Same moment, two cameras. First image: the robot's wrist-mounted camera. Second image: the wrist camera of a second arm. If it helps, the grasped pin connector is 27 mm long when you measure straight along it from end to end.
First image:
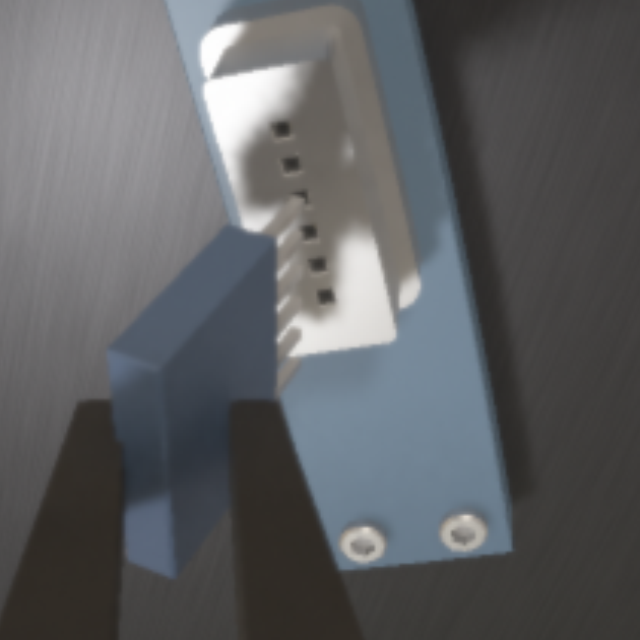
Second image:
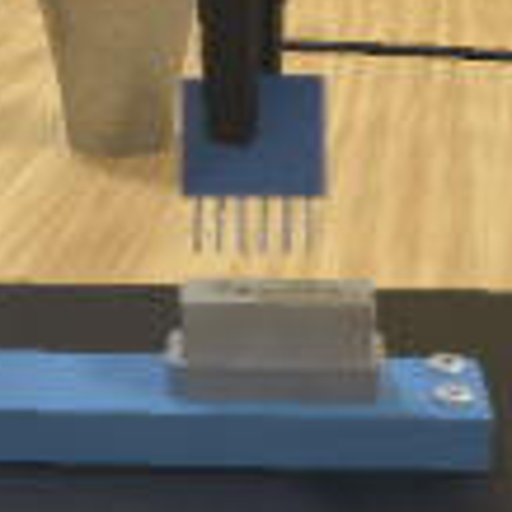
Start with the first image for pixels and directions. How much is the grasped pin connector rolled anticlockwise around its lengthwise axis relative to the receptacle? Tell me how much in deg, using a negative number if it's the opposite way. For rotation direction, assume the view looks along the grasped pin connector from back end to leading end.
-16
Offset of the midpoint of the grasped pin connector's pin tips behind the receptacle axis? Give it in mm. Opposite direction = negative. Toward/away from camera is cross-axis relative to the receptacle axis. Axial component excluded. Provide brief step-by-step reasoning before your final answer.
The first image: leading end at [297, 285], receptacle at [304, 217]
The second image: leading end at [252, 252], receptacle at [277, 290]
Let g be the gap along the axis, d the offset away from the first image's camera, and s the offset to the right in the first image
s ≈ 0.8 mm
In the first image it looks 6.1 mm out along the axis: 0.46 g + 0.89 d - 0.01 s = 6.1
In the second image it looks 5.7 mm out along the axis: 0.94 g + 0.14 d - 0.3 s = 5.7
Solving: g = 5.7 mm, d = 3.9 mm
Answer: 3.9
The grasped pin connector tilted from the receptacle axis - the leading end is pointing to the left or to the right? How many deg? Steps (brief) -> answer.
Leading end at [297, 285]
20 mm back along its center line: [187, 419]
If it were straight, that would be at [267, 416]
The difference has a component of 77.6 px to the left
At about 13.03 px/mm, that's 77.6 / 13.03 = 6.0 mm
Its back end leans asin(6.0 / 20) = 17° that way, so its leading end points to the right
Answer: right, 17°
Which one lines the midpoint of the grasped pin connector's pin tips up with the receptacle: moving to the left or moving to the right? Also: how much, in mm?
left, 0.8 mm
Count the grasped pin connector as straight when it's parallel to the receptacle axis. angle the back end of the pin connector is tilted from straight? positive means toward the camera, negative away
-9°
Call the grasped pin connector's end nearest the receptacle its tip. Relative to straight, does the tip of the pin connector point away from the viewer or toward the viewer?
toward
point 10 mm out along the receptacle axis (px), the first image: [291, 270]
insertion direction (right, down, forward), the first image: [0.20, -0.45, 0.87]
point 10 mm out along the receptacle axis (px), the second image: [278, 228]
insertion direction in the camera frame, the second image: [0.01, 0.94, 0.33]
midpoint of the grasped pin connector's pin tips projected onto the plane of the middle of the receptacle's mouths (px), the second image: [252, 288]
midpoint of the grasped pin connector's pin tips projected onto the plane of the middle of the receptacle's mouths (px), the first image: [304, 254]
